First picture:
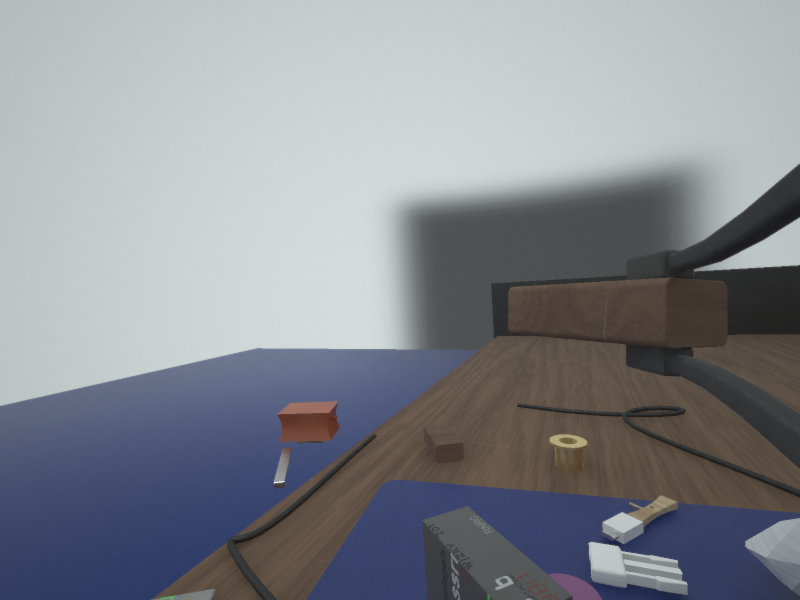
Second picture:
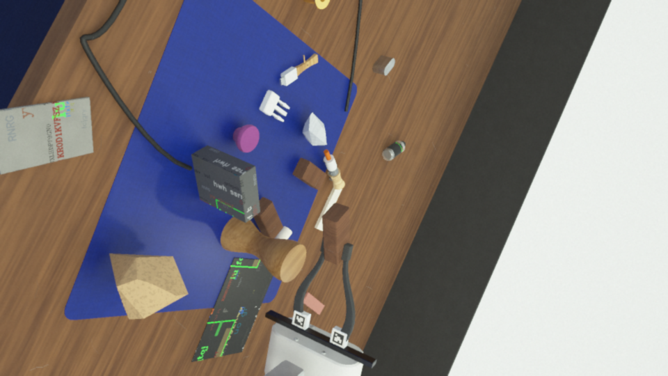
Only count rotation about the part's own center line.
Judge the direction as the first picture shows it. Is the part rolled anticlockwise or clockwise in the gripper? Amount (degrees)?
0 deg

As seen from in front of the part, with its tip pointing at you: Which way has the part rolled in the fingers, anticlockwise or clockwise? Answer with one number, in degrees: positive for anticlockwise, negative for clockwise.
0
